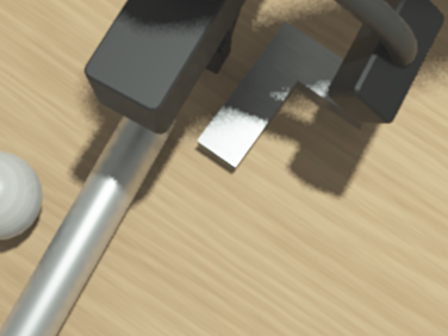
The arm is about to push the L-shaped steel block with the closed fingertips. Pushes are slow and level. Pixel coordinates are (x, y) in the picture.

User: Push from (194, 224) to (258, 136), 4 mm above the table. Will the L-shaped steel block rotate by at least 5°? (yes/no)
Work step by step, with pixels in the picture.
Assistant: In the picture, it goes mostly up.
The center of mass is at (287, 93).
The push's line passes through the center of mass.
Pushing up, through the center of mass, slides it with almost no turn.
Answer: no
